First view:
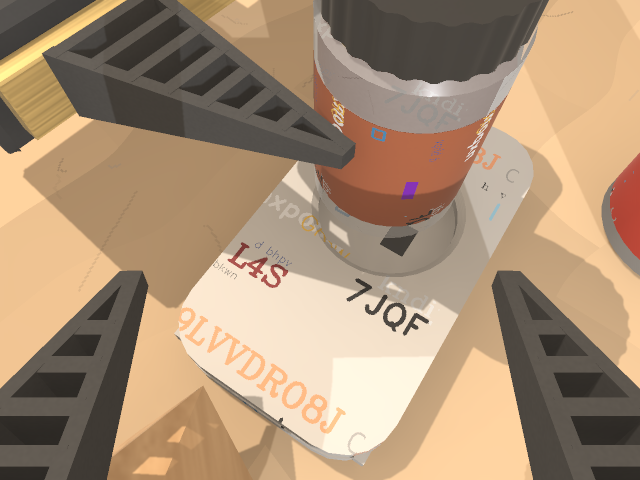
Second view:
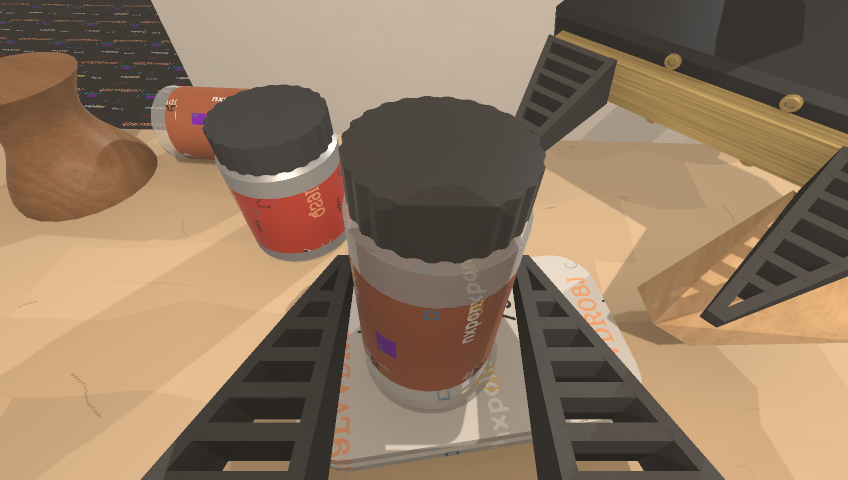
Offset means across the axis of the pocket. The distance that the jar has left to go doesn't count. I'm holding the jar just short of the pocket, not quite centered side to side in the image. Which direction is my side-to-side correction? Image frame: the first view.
Rightward.
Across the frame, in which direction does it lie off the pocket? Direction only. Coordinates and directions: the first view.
left
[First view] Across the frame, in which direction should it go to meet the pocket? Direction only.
right
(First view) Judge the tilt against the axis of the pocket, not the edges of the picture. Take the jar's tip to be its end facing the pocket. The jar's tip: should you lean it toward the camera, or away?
toward
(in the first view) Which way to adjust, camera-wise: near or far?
Near.
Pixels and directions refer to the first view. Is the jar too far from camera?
Yes
